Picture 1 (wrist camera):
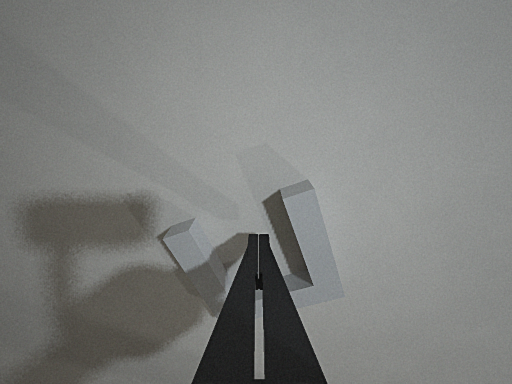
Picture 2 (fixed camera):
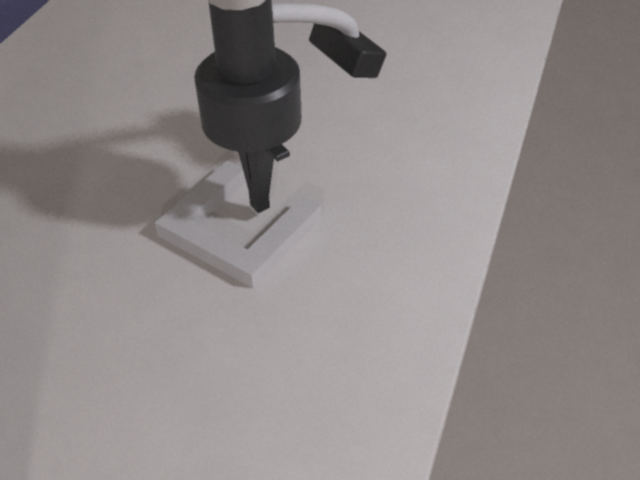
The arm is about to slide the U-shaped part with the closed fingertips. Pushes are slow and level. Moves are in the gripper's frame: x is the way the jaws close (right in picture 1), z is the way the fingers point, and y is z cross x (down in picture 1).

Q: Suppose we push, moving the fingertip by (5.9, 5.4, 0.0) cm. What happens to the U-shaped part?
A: It slides, and turns clockwise by about 15° (seen from above).

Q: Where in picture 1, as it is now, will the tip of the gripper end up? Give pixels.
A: (331, 295)

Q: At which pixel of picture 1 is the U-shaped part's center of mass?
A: (264, 270)

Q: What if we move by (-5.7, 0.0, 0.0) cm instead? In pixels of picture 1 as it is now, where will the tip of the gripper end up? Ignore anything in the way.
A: (179, 241)

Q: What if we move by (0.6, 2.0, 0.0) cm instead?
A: (266, 263)

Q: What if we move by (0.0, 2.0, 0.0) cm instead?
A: (258, 262)

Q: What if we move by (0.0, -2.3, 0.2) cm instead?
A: (258, 211)
